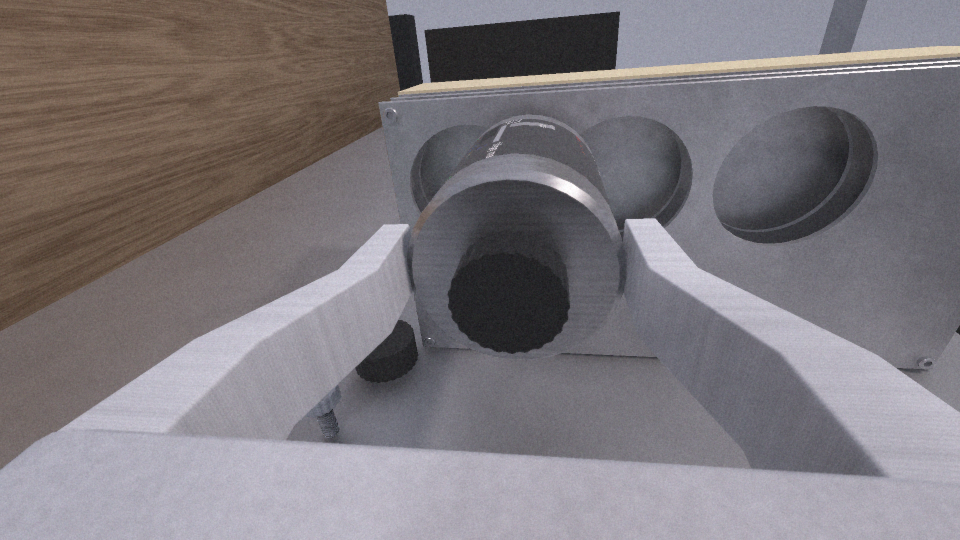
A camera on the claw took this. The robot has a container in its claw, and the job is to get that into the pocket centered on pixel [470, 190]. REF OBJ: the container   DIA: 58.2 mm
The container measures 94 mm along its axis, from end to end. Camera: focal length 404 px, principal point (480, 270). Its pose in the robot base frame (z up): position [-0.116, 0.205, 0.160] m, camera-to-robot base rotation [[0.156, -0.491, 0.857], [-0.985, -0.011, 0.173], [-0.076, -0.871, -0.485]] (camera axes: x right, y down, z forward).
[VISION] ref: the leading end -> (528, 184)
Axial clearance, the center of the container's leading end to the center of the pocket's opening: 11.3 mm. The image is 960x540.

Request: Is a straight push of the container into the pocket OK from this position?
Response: No. Move the container 24.0 mm left and 16.3 mm away from the camera. Then guide it straight in.
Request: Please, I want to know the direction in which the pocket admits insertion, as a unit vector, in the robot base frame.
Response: [1.00, 0.00, 0.00]
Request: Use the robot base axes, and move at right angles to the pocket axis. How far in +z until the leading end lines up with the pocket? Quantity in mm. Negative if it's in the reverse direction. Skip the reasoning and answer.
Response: -5.6
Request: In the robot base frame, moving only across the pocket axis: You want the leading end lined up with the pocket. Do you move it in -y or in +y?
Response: +y
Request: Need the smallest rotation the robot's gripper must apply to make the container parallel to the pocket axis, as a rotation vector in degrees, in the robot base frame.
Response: [0, 0, 0]
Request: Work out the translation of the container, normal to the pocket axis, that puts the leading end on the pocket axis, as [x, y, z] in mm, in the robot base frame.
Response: [0.0, 28.4, -5.6]
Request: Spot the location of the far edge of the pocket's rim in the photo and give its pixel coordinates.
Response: (452, 241)
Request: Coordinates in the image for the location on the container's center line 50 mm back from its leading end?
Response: (520, 230)
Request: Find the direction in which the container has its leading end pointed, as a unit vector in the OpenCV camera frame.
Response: [0.16, -0.49, 0.86]
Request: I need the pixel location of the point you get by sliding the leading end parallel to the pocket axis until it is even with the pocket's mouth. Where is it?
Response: (529, 176)
